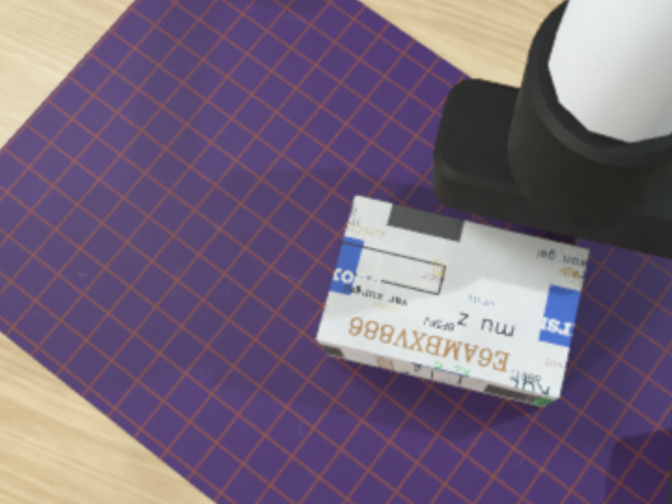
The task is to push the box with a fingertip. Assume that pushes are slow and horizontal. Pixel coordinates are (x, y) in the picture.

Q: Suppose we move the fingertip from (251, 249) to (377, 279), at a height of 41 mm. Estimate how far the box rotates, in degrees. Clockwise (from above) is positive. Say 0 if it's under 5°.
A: 0
